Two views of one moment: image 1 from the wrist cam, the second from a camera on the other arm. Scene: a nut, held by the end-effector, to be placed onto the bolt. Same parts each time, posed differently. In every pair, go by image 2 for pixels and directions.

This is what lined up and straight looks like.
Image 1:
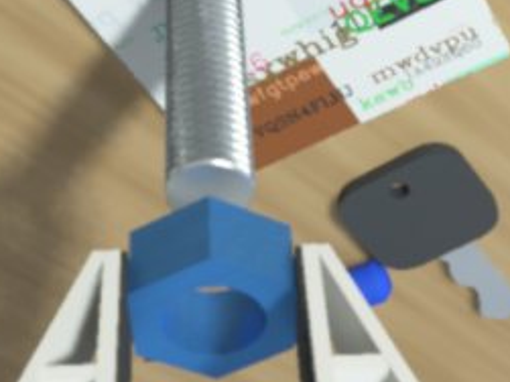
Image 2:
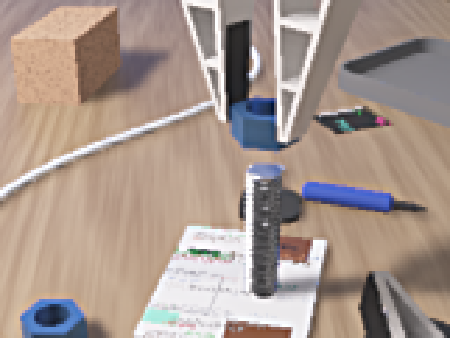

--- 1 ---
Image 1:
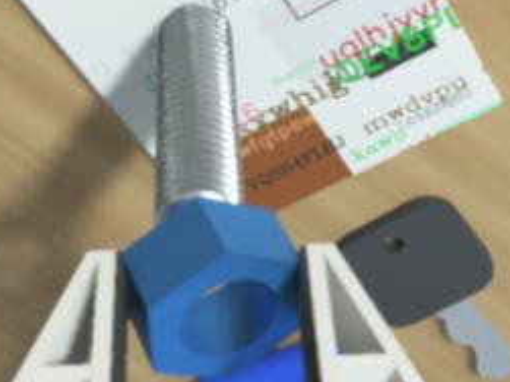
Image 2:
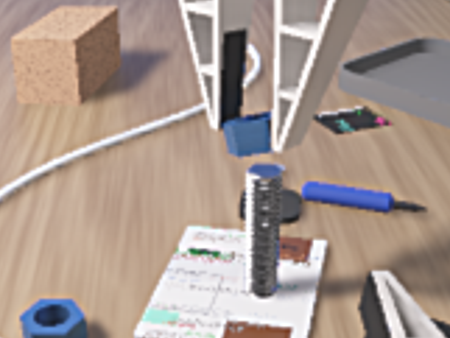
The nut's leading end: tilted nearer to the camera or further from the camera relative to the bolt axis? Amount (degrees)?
Nearer, 14.5°
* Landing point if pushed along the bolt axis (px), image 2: [261, 171]
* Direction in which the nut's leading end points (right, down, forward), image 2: [0.23, 0.93, 0.30]
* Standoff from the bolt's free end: 8 mm

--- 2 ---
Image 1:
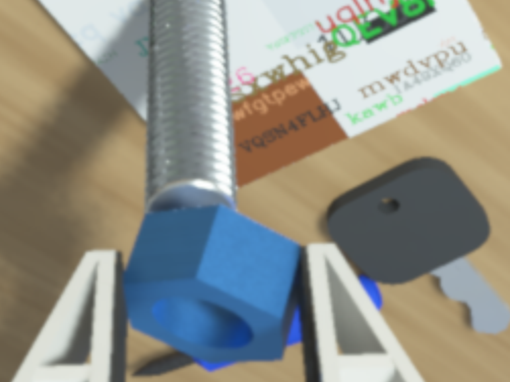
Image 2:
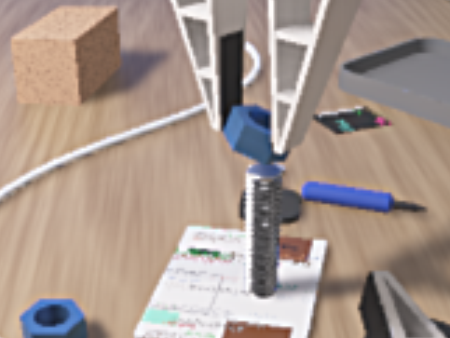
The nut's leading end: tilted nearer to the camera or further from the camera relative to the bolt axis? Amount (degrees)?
Further, 1.0°
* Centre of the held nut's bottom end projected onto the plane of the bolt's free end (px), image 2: [253, 167]
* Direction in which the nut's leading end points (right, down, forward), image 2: [-0.34, 0.75, 0.56]
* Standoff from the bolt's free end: 7 mm

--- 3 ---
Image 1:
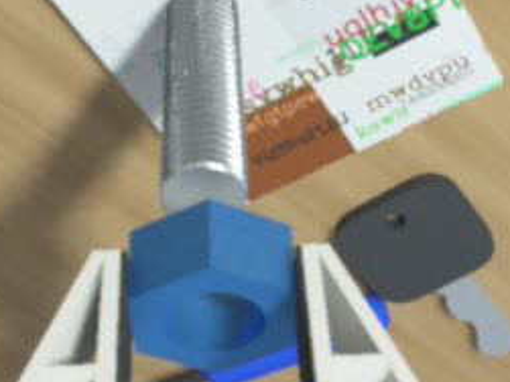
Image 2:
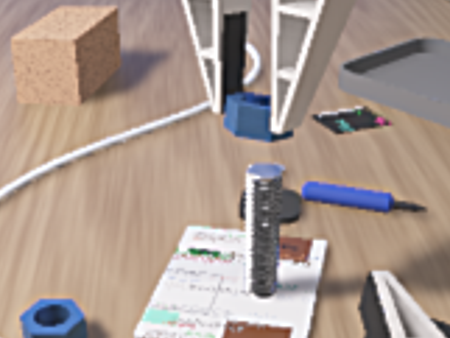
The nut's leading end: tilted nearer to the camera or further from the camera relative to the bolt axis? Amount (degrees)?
Nearer, 7.6°
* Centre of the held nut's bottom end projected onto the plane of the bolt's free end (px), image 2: [257, 171]
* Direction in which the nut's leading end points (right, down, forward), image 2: [-0.09, 0.89, 0.45]
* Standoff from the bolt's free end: 14 mm
